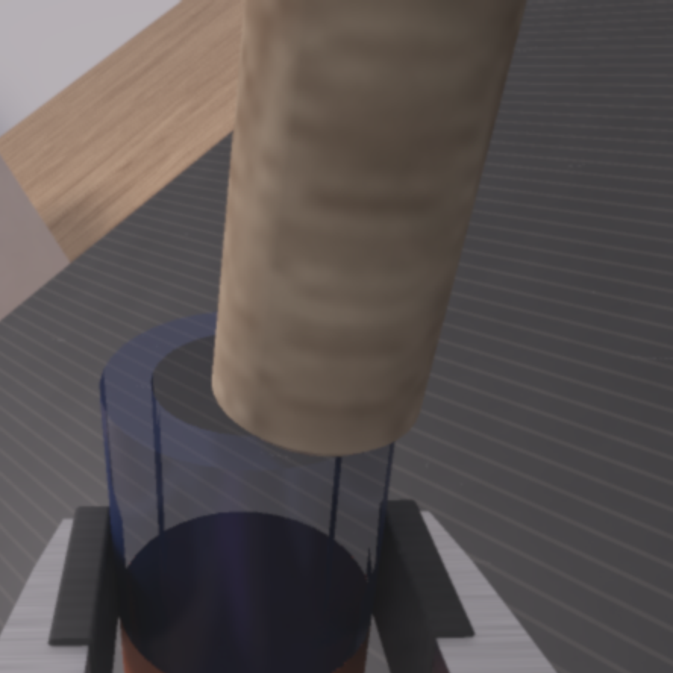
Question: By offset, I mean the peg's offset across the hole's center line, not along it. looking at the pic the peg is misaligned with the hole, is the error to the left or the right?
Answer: to the right

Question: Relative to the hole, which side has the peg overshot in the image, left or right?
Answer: Right

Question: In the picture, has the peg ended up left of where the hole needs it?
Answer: No

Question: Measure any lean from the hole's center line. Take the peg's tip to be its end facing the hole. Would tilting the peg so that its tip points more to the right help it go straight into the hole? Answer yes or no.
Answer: yes

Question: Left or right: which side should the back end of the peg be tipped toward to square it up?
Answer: Left

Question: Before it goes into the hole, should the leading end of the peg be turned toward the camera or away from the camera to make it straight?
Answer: toward

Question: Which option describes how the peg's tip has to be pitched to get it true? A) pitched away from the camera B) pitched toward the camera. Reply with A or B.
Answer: B

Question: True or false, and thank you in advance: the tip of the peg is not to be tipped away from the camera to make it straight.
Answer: True

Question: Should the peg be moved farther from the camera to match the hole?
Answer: Yes
